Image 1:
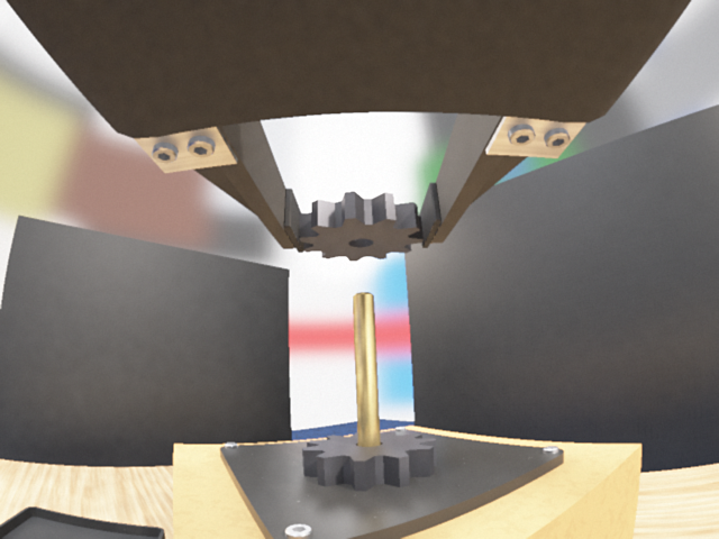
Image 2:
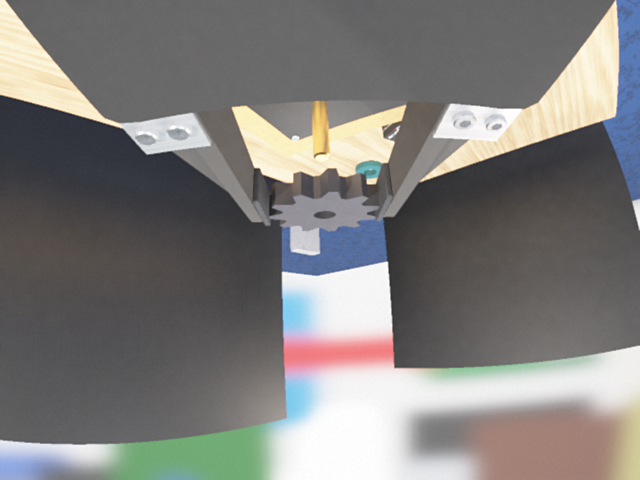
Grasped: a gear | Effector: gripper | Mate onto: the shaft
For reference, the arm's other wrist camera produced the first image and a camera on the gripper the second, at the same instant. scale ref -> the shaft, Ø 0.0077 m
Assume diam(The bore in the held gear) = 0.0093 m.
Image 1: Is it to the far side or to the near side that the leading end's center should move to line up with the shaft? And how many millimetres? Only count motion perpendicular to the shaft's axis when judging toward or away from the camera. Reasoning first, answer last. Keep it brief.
Image 1: leading end at (361, 243), shaft at (363, 293)
Image 2: leading end at (323, 194), shaft at (321, 158)
Let g be the gap along the axis, d the offset away from image 1's camera, and s the offset to the right in image 1
s ≈ 0.0 mm
In image 1 it looks 18.5 mm out along the axis: 0.98 g - 0.2 d = 18.5
In image 2 it looks 15.2 mm out along the axis: 0.86 g + 0.51 d - 0.01 s = 15.2
Solving: g = 18.6 mm, d = -1.5 mm
Final answer: far side, 1.5 mm
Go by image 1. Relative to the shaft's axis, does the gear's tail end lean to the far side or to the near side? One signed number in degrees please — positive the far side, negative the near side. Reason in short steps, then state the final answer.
Leading end at (361, 243)
10 mm back along its center line: (360, 218)
If it were straight, that would be at (360, 218)
The difference has a component of 0.0 px to the far side
At about 1.07 px/mm, that's 0.0 / 1.07 = 0.0 mm
Its tail end leans asin(0.0 / 10) = 0° that way
Final answer: 0
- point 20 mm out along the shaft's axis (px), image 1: (360, 241)
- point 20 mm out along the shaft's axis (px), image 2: (323, 198)
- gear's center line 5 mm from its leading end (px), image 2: (324, 205)
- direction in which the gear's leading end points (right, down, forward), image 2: [-0.04, -0.96, 0.27]
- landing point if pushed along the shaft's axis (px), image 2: (321, 156)
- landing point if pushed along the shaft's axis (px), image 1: (363, 292)
